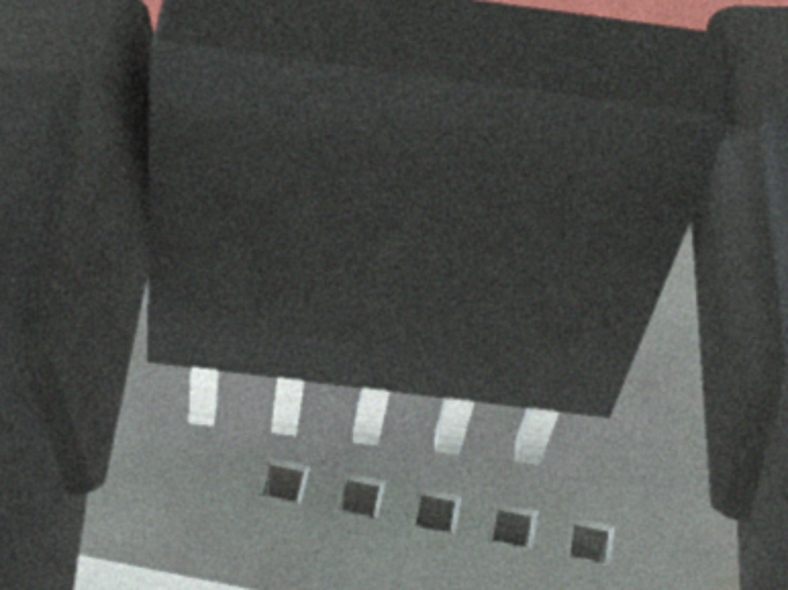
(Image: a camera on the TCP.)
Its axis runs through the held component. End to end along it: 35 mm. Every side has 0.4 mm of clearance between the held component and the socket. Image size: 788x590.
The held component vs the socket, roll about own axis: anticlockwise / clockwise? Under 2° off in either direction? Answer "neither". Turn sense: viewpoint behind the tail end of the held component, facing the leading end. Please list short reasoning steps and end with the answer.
Across its leading end, its midline runs from (190, 412) to (539, 453)
Matched to the socket, that would run from (194, 394) to (538, 471)
So it's rolled about 7° anticlockwise
So: anticlockwise
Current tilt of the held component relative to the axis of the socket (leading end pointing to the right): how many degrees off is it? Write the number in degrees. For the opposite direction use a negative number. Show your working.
Leading end at (366, 433)
30 mm back along its center line: (433, 105)
If it were straight, that would be at (402, 100)
The difference has a component of 31.7 px to the right
At about 20.72 px/mm, that's 31.7 / 20.72 = 1.5 mm
Its tail end leans asin(1.5 / 30) = 3° that way, so its leading end points to the left
So: -3
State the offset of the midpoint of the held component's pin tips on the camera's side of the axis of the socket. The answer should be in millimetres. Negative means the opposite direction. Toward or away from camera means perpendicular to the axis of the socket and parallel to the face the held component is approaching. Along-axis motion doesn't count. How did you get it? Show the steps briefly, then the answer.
Leading end at (366, 433), socket at (436, 510)
Gap along the axis ≈ 7.1 mm
Pushed straight in, it lands at (360, 491)
Its miss has a component of 8.0 px further from the camera
Scale that way ≈ 13.49 px/mm
Offset = 8.0 / 13.49 = 0.6 mm
So: -0.6
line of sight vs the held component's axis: 32°
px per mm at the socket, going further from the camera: 13.5
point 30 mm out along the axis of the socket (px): (488, 218)
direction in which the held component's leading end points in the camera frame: [-0.13, 0.63, 0.76]
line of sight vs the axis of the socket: 30°
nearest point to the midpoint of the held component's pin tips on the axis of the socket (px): (446, 453)
